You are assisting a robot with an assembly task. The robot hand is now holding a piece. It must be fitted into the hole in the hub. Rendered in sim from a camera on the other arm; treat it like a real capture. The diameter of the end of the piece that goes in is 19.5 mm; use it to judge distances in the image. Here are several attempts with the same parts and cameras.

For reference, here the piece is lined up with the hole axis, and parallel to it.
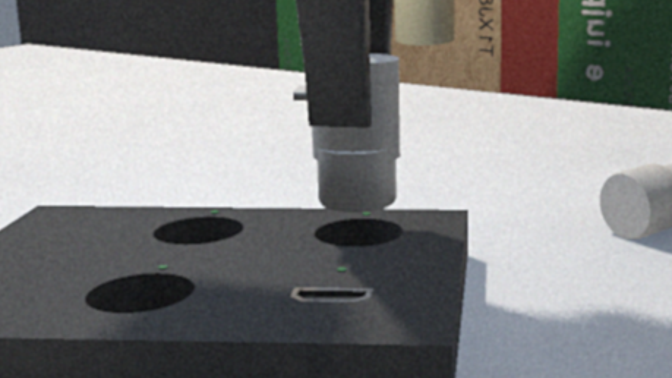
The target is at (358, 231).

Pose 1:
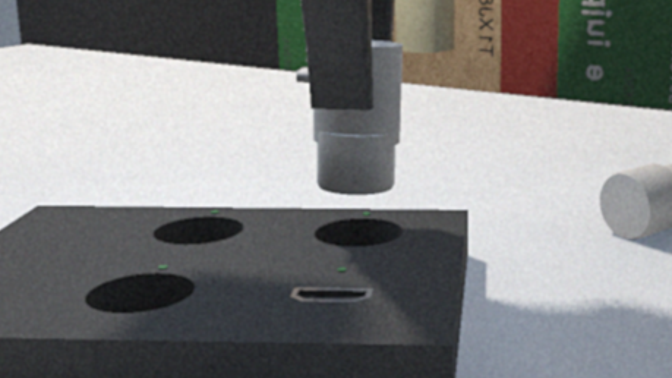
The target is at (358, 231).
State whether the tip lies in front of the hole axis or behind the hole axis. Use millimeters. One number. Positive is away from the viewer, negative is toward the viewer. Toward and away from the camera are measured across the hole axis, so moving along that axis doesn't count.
1.9
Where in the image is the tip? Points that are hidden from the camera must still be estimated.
(355, 186)
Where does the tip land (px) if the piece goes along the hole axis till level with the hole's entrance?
(357, 229)

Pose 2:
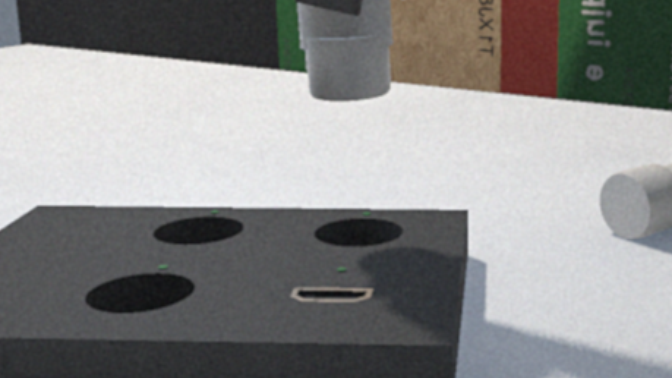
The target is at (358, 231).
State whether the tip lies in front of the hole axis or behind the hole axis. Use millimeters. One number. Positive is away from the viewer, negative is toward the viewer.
-1.8
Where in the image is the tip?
(350, 93)
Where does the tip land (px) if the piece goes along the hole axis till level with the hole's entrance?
(354, 234)

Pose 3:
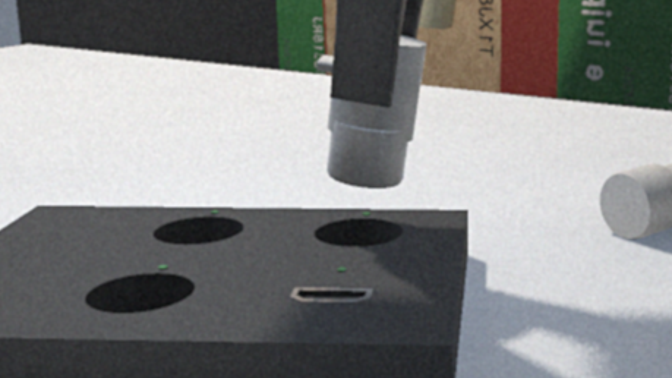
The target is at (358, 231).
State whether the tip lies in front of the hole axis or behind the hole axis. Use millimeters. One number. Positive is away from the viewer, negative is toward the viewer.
4.7
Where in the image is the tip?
(364, 176)
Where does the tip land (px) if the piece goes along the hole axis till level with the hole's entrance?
(366, 225)

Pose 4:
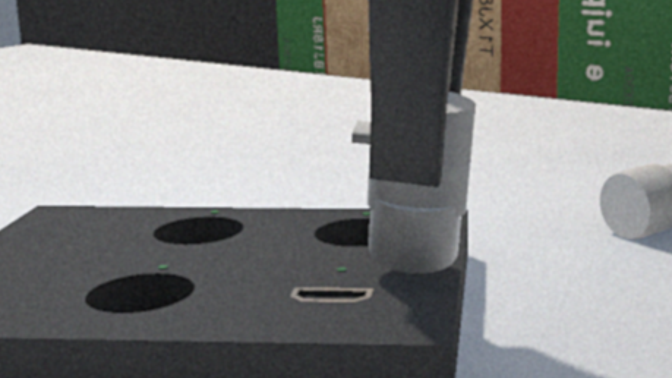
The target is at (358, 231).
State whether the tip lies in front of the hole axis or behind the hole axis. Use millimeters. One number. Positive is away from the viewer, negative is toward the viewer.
-29.7
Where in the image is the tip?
(413, 253)
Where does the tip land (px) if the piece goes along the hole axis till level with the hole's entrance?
(413, 274)
